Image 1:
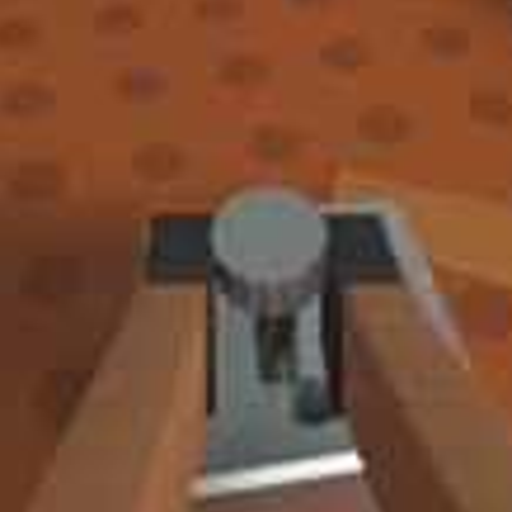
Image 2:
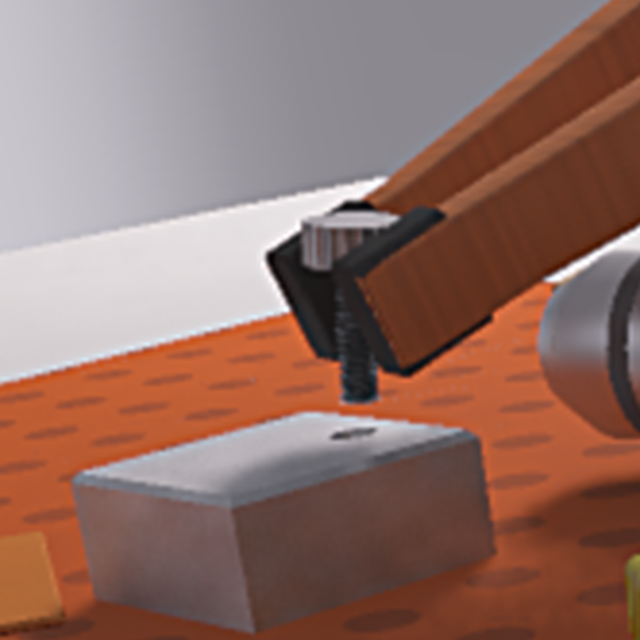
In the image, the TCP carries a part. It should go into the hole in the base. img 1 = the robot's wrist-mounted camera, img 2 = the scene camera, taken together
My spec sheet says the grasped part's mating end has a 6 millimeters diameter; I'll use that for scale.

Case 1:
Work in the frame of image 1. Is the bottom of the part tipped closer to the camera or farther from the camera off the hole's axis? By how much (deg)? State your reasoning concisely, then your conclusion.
Bottom at (279, 371)
20 mm back along its center line: (271, 264)
If it were straight, that would be at (284, 253)
The difference has a component of 11.8 px closer to the camera
At about 6.23 px/mm, that's 11.8 / 6.23 = 1.9 mm
Its back end leans asin(1.9 / 20) = 5° that way, so its bottom points farther from the camera
Answer: Farther, 5 degrees
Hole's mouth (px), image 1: (310, 401)
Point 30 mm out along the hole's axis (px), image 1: (320, 223)
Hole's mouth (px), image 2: (353, 433)
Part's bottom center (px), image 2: (360, 400)
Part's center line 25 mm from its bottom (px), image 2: (351, 223)
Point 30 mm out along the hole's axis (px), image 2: (318, 223)
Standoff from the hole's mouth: 5.2 mm
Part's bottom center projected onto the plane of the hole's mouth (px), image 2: (365, 436)
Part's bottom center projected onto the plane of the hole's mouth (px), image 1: (277, 400)

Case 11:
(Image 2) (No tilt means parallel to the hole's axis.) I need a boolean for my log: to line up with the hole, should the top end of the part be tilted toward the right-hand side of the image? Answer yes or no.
no

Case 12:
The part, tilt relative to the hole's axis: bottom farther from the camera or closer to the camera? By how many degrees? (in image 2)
Farther, 3 degrees

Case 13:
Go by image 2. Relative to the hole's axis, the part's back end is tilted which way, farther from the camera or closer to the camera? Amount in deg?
Closer, 3 degrees
